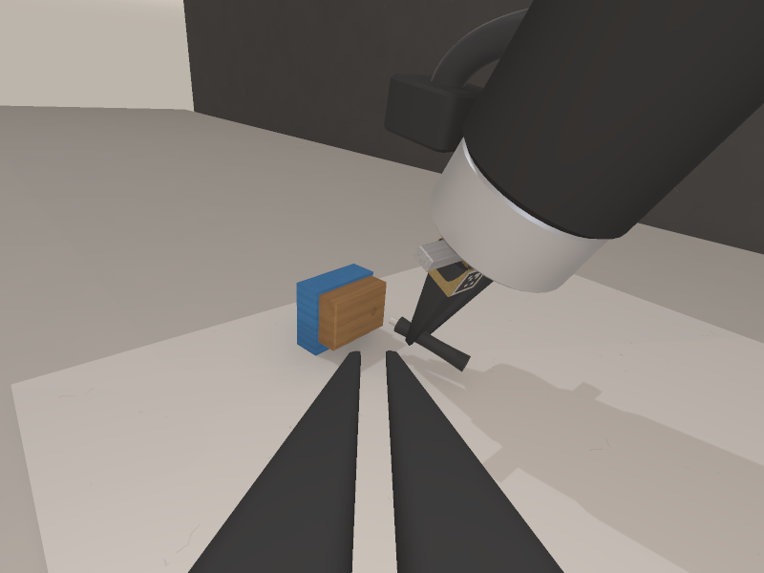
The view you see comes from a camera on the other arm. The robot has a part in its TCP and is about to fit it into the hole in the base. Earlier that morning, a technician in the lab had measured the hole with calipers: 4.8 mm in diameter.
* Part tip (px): (390, 319)
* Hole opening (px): (373, 311)
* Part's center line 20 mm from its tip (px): (421, 337)
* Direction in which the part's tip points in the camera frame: [-0.83, -0.46, 0.31]
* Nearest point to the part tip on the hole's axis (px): (389, 319)
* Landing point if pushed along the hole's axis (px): (374, 311)
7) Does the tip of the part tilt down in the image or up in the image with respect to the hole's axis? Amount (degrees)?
4 degrees up
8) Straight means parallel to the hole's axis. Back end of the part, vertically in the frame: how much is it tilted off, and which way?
4°, down
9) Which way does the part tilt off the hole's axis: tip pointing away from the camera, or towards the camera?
Towards
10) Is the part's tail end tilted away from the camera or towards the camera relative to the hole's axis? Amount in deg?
17 degrees away
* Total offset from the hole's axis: 1.1 mm
